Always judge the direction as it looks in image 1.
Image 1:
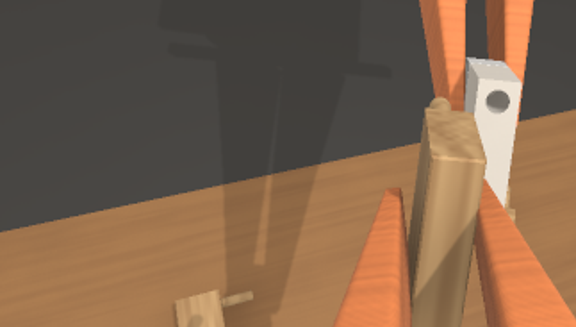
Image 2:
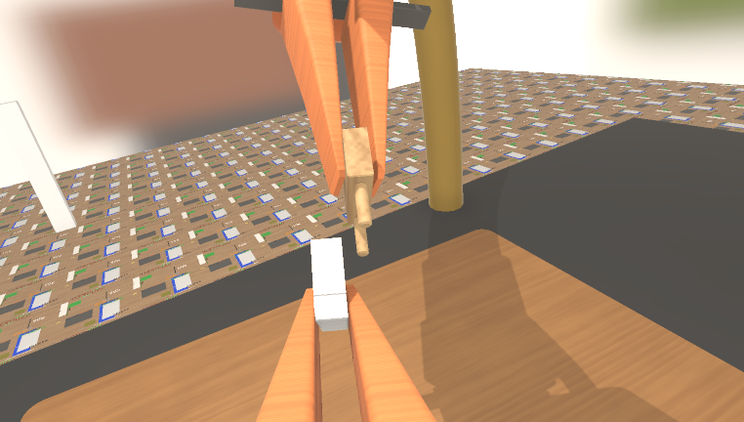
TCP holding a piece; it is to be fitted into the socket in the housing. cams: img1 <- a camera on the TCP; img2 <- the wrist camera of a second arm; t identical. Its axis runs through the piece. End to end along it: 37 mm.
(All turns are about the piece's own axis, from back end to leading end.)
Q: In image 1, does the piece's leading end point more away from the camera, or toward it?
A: Away
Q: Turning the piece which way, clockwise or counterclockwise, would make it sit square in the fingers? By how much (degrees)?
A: 12.5 degrees counterclockwise
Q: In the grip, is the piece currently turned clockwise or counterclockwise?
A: Clockwise
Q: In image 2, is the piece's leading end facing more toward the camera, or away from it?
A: Toward
